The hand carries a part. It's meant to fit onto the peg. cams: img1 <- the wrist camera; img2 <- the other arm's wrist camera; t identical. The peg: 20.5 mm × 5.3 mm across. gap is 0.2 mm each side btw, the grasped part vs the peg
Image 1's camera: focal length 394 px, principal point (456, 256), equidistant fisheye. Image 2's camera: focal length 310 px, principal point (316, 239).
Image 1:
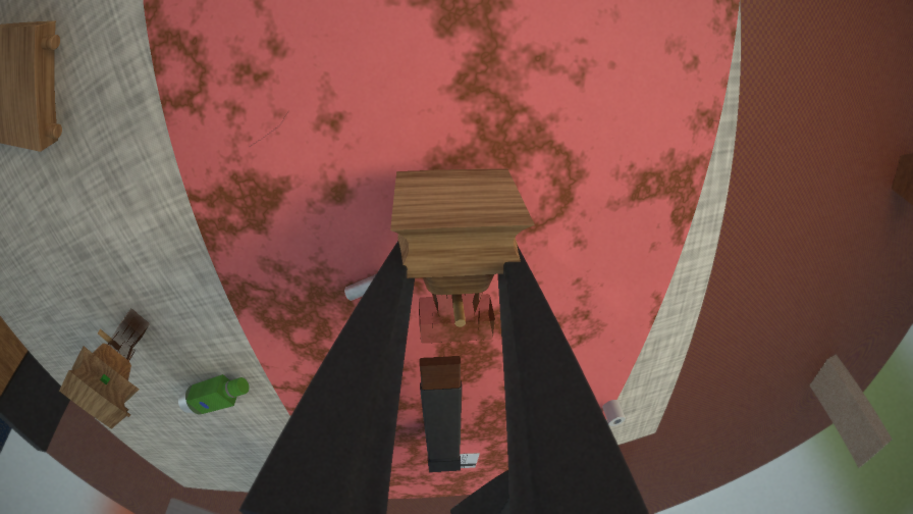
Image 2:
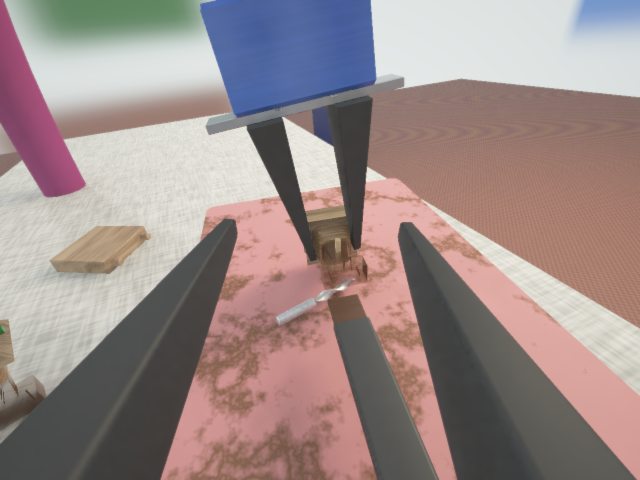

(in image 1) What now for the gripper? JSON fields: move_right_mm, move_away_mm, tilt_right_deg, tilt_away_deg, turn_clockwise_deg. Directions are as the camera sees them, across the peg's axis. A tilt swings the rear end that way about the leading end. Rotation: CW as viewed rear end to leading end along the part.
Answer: {"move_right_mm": -7.7, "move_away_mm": -1.8, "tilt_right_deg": 0, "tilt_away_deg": 1, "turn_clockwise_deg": 0}

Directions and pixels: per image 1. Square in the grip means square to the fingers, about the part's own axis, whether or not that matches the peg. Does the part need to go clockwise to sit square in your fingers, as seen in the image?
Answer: Yes

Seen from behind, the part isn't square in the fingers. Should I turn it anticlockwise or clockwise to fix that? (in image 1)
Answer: clockwise
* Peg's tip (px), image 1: (439, 360)
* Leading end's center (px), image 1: (455, 327)
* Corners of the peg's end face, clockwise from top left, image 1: (419, 357), (460, 355), (461, 363), (419, 366)
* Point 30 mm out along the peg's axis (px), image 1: (438, 318)
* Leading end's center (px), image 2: (345, 277)
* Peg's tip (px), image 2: (342, 299)
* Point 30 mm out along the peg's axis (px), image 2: (332, 271)
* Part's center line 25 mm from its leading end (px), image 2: (337, 257)
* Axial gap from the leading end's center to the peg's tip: 21.9 mm
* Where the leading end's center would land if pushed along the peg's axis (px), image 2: (354, 298)
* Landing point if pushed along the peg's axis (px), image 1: (455, 358)

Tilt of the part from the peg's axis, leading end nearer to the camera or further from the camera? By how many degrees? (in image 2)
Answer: 1 degree further
